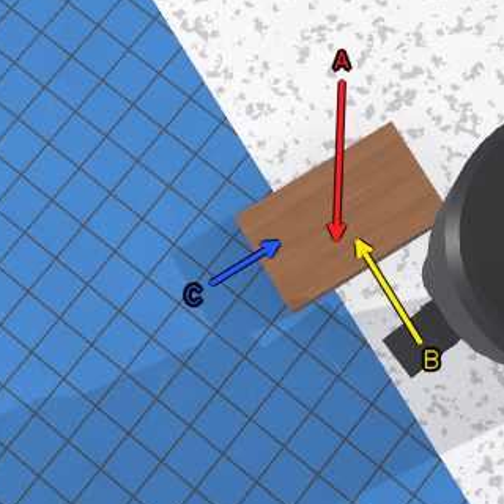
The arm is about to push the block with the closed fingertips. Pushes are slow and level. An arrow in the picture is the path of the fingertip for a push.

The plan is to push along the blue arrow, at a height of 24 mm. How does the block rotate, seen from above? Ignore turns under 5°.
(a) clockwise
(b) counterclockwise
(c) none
c
